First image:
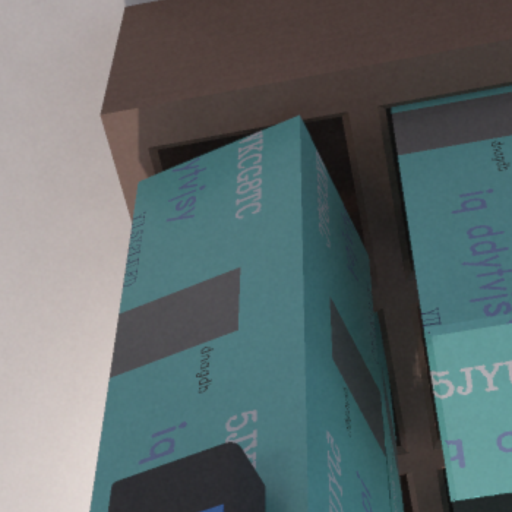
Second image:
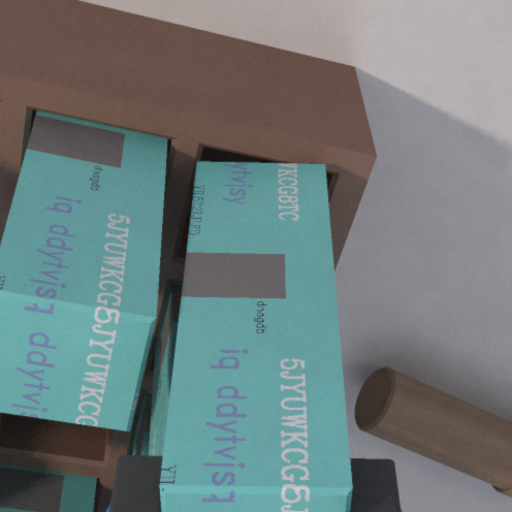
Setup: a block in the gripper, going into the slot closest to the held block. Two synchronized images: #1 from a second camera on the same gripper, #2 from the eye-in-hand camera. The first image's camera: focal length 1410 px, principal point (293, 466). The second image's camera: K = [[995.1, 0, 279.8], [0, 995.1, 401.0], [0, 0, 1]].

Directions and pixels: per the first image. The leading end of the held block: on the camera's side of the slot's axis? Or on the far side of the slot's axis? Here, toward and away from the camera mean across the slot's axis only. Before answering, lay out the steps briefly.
The first image: tip at (255, 217), slot at (267, 219)
The second image: tip at (260, 216), slot at (253, 219)
Let g be the gap along the axis, d the offset away from the first image's camera, and s the offset to the right in the first image
s ≈ -1.7 mm
In the first image it looks -0.3 mm out along the axis: 0.48 g + 0.88 d + 0.01 s = -0.3
In the second image it looks -0.4 mm out along the axis: 0.54 g - 0.41 d + 0.74 s = -0.4
Solving: g = 1.0 mm, d = -0.8 mm
Answer: Camera's side
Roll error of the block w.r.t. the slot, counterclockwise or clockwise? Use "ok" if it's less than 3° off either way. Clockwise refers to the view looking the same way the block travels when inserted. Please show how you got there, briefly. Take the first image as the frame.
Across its tip, its midline runs from (183, 246) to (330, 187)
Matched to the slot, that would run from (176, 230) to (336, 203)
So it's rolled about 13° counterclockwise
Answer: Counterclockwise
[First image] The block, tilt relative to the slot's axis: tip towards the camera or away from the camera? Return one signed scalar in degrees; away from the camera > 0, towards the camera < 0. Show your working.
If it were straight, the block would be seen about 28° from end-on
It's seen about 31° from end-on
Its back end leans 31 - 28 = 3° away from the camera, so its tip points towards the camera
Answer: -3
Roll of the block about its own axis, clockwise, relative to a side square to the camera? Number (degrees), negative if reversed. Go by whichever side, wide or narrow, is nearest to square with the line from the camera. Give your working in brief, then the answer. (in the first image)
Across its tip, its midline runs from (183, 246) to (330, 187)
Square to the camera, that would run from (174, 214) to (337, 219)
So it's rolled about 26° counterclockwise
Answer: -26
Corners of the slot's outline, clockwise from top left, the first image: (156, 153), (342, 119), (371, 281), (199, 310)
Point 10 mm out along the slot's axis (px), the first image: (267, 253)
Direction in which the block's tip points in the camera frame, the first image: [-0.01, -0.66, 0.75]
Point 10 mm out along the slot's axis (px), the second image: (254, 246)
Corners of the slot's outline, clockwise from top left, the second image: (203, 148), (333, 176), (297, 282), (176, 259)
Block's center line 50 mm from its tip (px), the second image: (258, 371)
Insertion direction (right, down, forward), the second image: [-0.05, -0.68, 0.73]
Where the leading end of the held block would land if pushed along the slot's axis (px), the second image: (260, 214)
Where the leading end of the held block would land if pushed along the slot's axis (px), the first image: (256, 214)
